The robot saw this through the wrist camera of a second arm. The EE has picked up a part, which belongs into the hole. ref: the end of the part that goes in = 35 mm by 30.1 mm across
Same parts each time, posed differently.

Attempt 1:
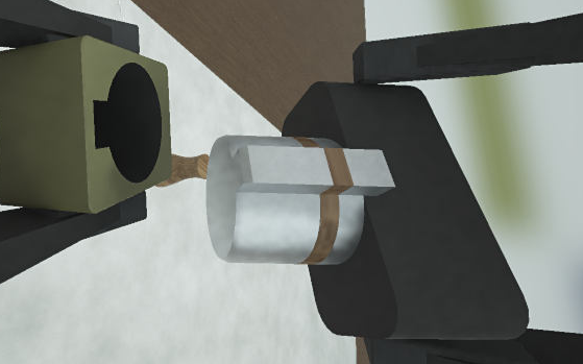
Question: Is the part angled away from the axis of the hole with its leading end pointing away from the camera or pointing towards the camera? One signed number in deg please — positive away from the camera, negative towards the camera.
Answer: -28
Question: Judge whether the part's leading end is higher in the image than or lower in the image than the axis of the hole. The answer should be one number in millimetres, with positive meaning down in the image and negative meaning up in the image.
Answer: +19

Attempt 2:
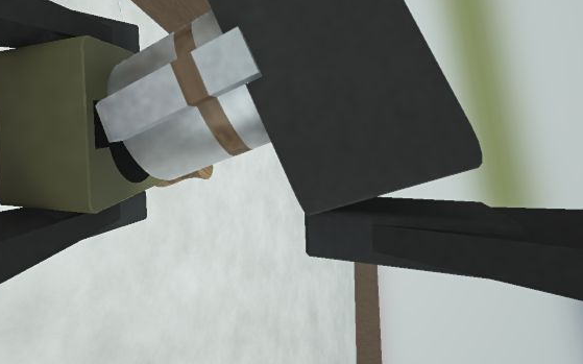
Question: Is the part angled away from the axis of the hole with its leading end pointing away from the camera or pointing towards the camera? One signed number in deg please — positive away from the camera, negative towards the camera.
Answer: -1
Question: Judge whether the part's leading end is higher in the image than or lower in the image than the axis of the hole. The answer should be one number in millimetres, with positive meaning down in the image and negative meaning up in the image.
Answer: 0

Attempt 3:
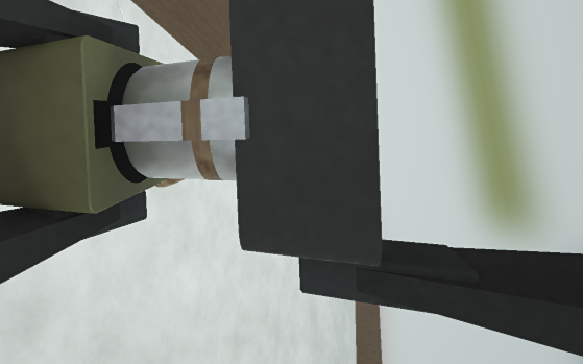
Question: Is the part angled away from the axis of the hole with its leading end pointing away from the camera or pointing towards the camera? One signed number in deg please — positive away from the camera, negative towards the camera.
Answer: 0
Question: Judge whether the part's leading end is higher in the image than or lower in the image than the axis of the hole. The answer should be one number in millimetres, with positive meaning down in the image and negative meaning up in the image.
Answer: 0
